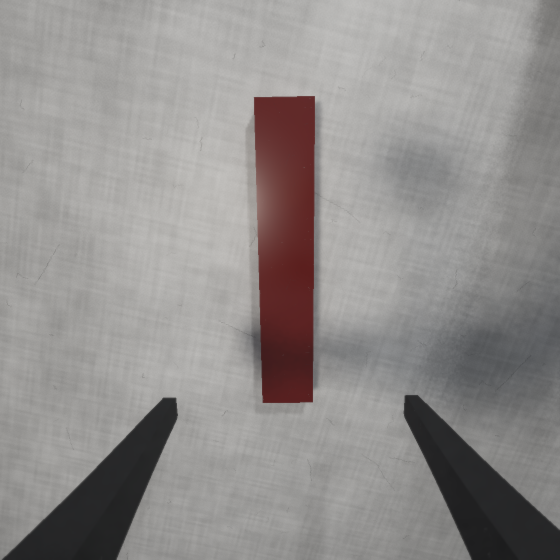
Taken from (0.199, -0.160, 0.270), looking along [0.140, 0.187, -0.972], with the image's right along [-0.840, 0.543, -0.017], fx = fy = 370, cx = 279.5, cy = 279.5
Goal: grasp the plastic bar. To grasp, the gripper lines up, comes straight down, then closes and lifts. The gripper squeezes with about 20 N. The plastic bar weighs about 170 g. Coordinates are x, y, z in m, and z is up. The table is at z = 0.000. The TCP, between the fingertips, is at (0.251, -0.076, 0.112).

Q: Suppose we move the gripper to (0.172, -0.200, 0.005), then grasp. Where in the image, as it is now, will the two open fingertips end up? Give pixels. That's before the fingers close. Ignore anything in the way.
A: (206, 117) and (369, 113)

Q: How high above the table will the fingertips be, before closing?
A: 0.005 m

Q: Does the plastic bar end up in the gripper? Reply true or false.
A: true
